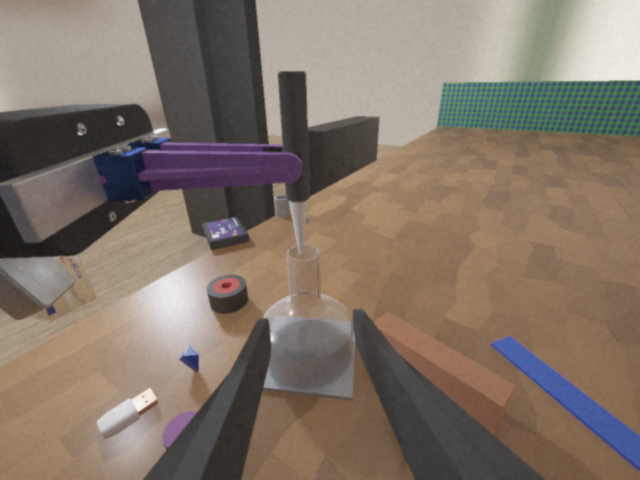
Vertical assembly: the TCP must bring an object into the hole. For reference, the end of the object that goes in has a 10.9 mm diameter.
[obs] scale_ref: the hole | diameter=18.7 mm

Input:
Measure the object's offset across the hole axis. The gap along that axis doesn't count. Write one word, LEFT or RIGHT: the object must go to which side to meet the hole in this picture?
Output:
RIGHT

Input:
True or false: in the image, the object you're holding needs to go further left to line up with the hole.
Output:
False
